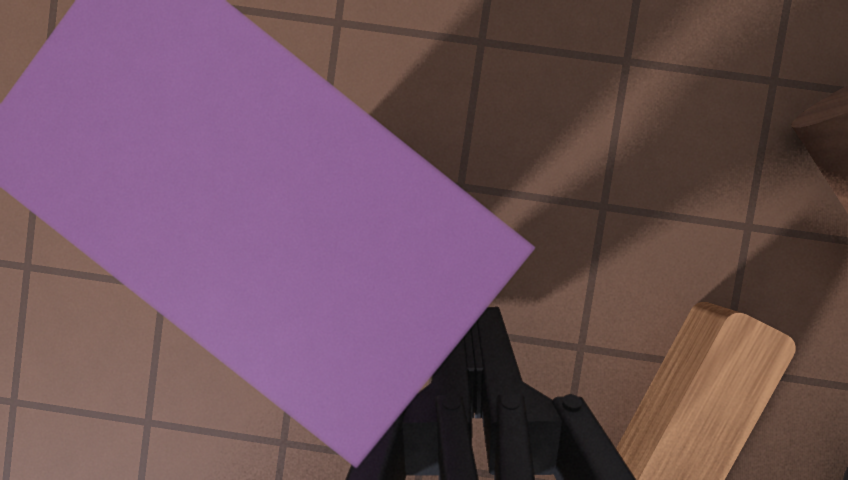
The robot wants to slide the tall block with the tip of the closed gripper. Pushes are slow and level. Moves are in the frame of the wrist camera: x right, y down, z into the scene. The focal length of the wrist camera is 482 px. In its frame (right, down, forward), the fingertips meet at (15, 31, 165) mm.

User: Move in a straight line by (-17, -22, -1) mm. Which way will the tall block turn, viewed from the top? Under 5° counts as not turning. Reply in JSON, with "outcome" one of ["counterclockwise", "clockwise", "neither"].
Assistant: {"outcome": "neither"}
